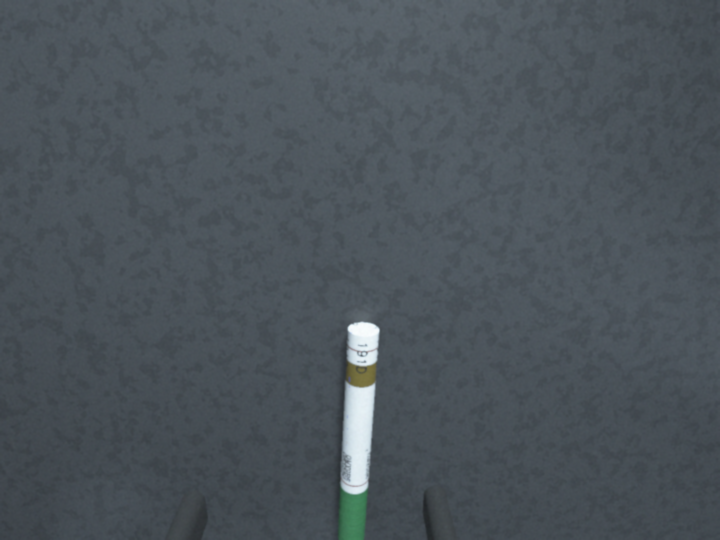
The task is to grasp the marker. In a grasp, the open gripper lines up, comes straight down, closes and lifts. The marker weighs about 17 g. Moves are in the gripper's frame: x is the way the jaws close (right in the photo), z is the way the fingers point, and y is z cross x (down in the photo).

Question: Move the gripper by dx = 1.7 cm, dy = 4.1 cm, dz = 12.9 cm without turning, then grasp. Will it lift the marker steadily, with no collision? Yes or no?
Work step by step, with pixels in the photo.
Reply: Open fingertips: (315, 374) and (416, 372)
Their height above the table: 0.5 cm
Way in: clear.
The fingers overlap it by 1.1 cm from their tips.
Width at the pads: 1.5 cm
Once gripped, the pads press on it about 5° from head-on.
Weight: about 17 g
Center of mass: (356, 441), 4.2 cm horizontally from the middle of where it's gripped
The pads can hold that.
Answer: Yes
